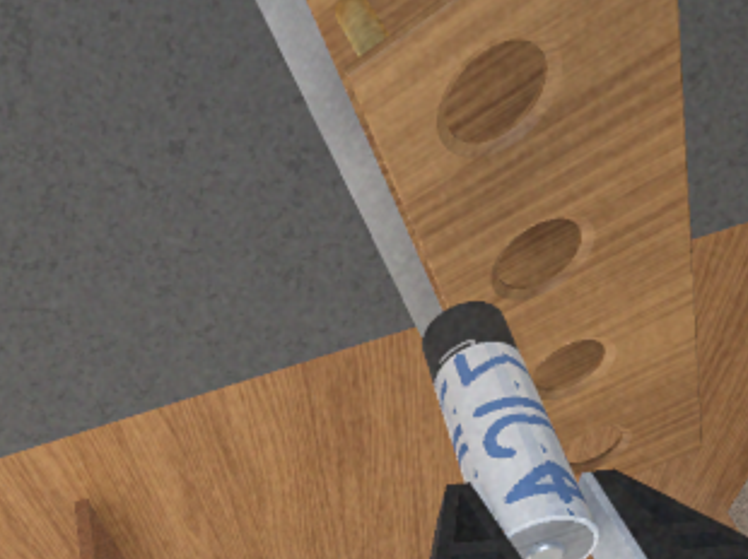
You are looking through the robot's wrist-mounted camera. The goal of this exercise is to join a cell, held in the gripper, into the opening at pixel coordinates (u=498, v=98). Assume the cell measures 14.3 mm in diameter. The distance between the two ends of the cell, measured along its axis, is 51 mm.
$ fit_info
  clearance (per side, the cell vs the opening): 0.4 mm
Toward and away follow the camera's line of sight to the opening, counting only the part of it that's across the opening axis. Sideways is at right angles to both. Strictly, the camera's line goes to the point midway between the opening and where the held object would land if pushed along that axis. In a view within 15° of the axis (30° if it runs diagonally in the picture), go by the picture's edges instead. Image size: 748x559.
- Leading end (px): [462, 334]
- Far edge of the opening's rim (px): [515, 132]
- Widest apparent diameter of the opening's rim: 124 px
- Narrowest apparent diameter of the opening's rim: 77 px
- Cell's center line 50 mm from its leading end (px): [544, 550]
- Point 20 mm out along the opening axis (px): [552, 172]
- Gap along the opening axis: 13.1 mm
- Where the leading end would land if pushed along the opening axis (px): [438, 287]

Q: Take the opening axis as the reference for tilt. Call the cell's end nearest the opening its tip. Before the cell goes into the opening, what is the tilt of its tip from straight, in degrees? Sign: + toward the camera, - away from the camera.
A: -9°

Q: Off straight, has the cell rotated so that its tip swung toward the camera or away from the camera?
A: Away from the camera

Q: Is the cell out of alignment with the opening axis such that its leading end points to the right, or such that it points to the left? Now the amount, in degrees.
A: Right, 3°

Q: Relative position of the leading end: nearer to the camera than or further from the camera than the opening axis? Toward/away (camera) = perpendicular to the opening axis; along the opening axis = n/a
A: Further
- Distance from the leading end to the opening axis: 34.5 mm
